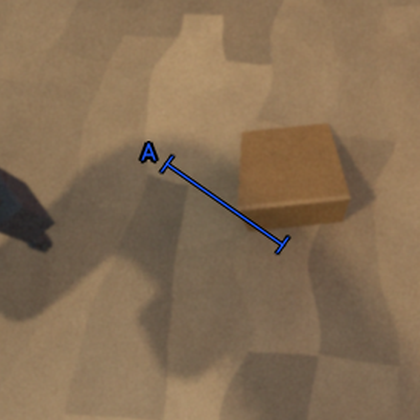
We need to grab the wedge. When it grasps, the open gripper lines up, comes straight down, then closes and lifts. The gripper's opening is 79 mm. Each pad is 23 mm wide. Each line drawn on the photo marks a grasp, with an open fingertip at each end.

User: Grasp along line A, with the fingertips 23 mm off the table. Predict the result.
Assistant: A finger catches its edge, and pushes it aside.
